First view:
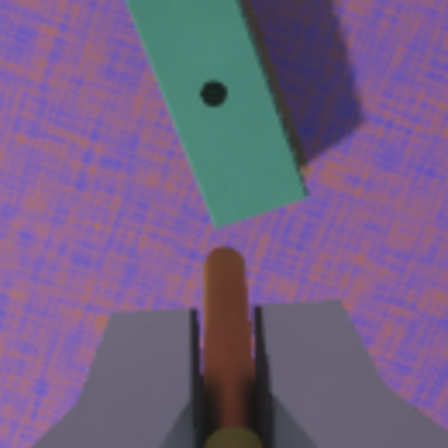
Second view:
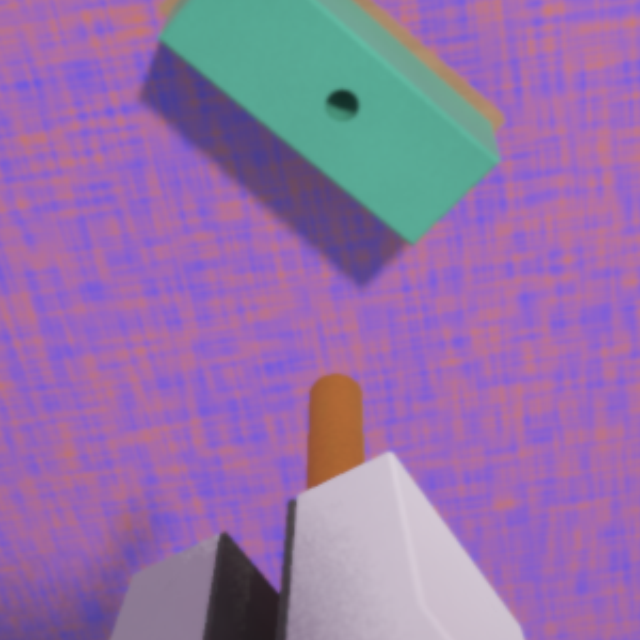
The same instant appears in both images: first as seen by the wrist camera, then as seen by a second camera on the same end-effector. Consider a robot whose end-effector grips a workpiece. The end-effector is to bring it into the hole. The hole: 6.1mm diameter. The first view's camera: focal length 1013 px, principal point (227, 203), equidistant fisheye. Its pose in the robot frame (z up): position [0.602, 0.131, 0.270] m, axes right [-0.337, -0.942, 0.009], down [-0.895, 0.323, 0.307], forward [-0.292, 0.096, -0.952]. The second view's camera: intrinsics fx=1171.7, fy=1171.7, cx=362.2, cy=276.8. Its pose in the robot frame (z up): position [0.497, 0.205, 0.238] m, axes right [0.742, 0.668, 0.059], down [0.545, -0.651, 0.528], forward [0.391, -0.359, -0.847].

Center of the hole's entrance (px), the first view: (214, 93)
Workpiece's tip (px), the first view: (224, 265)
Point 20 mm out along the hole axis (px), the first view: (216, 120)
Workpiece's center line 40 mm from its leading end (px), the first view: (232, 422)
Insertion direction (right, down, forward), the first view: [-0.04, -0.38, 0.93]
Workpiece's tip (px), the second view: (336, 395)
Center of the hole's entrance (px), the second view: (342, 105)
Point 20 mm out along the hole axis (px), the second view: (340, 149)
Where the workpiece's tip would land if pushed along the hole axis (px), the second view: (346, 105)
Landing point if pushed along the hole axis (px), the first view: (211, 92)
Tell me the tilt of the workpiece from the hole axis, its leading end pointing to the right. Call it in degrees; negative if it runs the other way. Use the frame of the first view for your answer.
+1
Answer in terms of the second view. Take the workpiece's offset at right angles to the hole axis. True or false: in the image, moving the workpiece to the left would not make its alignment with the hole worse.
True
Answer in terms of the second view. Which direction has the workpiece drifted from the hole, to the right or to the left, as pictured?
It has drifted to the right.
